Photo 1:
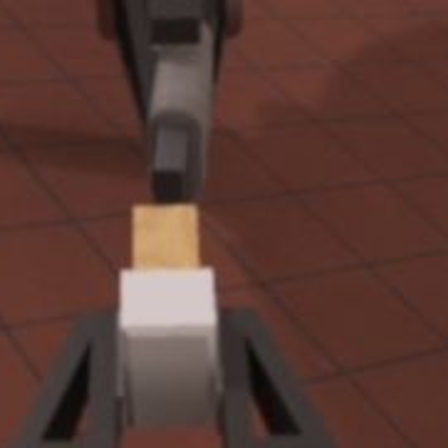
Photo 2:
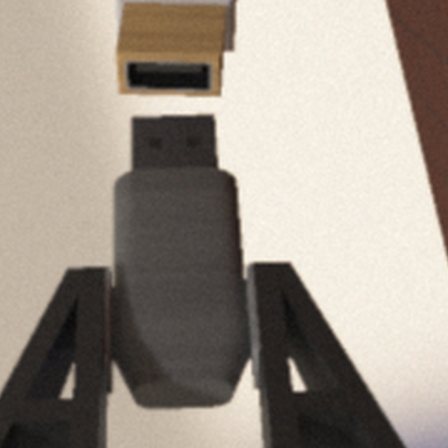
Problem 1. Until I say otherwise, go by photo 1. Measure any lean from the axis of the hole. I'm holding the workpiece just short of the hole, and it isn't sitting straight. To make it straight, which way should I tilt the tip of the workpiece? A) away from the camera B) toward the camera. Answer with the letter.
A
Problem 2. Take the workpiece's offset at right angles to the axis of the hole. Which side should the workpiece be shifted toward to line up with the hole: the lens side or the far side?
the lens side
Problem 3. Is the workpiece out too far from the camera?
Yes
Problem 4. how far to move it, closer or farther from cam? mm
closer, 1.4 mm
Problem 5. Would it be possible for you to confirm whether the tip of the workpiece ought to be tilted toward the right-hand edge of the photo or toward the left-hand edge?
It ought to be tilted toward the right-hand edge.
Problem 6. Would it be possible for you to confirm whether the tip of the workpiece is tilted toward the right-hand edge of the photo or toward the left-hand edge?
It is tilted toward the left-hand edge.
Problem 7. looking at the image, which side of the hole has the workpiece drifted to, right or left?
right
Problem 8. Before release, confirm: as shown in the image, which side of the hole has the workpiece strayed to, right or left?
Right
